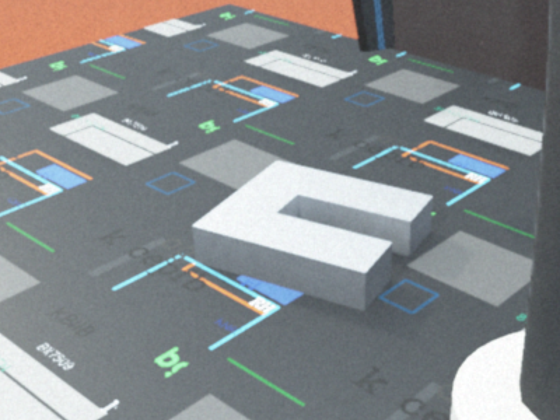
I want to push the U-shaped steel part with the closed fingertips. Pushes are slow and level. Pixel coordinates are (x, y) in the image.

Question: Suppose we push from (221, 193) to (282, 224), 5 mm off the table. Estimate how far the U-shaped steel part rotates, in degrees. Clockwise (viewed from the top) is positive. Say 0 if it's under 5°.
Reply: 0
